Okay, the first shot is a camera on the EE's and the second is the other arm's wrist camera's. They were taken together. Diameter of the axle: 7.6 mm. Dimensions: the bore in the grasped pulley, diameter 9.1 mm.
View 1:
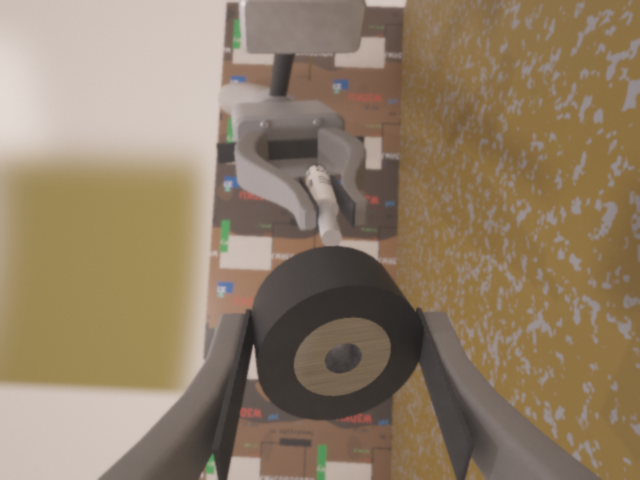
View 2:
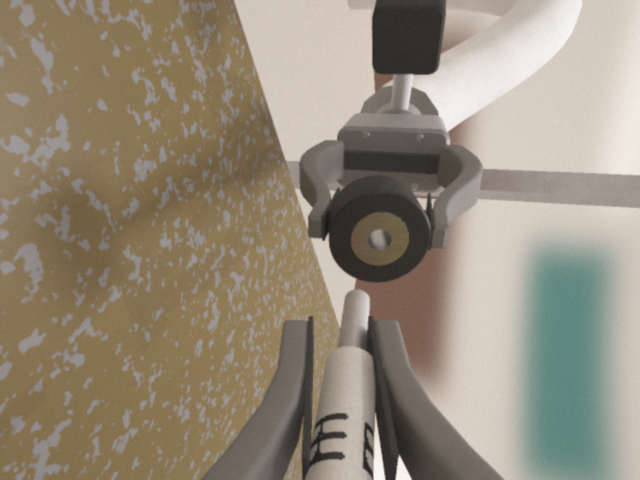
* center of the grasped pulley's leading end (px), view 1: (324, 309)
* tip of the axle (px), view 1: (331, 238)
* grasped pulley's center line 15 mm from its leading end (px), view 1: (338, 345)
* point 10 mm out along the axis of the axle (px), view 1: (334, 251)
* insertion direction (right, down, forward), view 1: [-0.09, -0.45, 0.89]
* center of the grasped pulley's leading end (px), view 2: (379, 240)
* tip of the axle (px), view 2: (357, 300)
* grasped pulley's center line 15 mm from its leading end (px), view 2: (375, 224)
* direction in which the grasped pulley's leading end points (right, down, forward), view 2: [0.00, 0.44, -0.90]
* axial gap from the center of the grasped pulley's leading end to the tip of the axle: 43 mm
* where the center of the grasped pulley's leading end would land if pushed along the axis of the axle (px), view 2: (379, 302)
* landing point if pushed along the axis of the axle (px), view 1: (314, 239)

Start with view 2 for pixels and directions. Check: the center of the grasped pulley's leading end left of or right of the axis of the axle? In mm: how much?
right, 7 mm

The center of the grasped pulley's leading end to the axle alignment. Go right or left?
left

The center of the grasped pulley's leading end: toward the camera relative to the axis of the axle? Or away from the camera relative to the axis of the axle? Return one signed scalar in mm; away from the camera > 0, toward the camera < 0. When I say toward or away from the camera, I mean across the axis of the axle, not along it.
0

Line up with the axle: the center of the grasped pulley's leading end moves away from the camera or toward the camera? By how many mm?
0 mm

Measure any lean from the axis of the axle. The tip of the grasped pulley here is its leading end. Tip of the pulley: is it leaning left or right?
Right.

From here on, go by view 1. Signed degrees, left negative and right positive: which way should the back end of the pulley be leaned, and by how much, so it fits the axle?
-7°

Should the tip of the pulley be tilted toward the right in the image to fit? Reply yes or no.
yes
